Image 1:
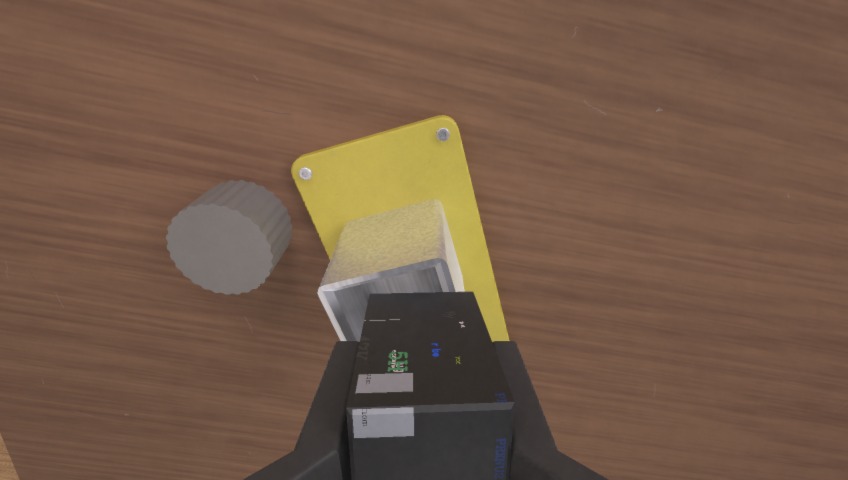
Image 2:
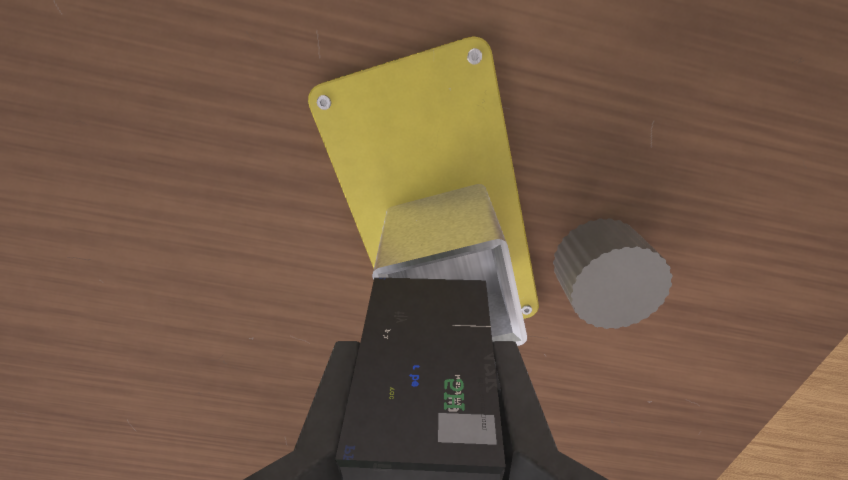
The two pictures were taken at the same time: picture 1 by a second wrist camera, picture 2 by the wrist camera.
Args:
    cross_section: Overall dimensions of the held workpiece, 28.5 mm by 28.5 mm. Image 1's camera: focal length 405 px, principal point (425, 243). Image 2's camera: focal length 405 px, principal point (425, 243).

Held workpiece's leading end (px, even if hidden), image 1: (421, 336)
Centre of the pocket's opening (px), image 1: (399, 324)
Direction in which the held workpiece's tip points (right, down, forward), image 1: [-0.05, -0.30, 0.95]
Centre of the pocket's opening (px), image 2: (453, 308)
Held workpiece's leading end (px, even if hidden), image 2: (429, 314)
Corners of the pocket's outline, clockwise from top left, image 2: (386, 278), (494, 252), (514, 336), (417, 357)
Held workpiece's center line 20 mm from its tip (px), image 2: (426, 377)
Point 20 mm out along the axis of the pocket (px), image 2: (458, 358)
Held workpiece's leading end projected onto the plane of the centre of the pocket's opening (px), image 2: (429, 305)
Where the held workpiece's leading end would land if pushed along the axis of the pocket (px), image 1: (422, 327)

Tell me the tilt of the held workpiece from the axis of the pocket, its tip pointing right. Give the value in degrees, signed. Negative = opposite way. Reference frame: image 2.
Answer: 3

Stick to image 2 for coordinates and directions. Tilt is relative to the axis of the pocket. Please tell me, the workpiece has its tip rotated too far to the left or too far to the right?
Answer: Too far to the right.

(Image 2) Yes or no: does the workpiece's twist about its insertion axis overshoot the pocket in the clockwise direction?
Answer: Yes

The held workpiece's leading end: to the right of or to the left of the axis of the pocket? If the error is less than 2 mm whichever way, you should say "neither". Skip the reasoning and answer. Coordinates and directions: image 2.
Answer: Left

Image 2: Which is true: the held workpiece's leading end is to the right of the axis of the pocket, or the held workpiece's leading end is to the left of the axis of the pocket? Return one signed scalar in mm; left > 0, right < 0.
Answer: 6.7

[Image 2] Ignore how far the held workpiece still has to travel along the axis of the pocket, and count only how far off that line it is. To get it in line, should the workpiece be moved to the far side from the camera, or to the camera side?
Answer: To the far side from the camera, 1.6 mm.

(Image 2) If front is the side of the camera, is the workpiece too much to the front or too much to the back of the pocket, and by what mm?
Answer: Too much to the front, 1.6 mm.

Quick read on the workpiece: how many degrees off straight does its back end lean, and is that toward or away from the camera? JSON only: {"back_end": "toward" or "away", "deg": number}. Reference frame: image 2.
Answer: {"back_end": "away", "deg": 10}

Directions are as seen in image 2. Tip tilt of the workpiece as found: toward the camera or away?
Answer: As found, the tip is tilted 10° toward the camera.

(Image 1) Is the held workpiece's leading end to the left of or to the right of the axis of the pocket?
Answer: Right

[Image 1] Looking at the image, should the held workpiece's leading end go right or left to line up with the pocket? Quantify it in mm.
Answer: Left, 6.8 mm
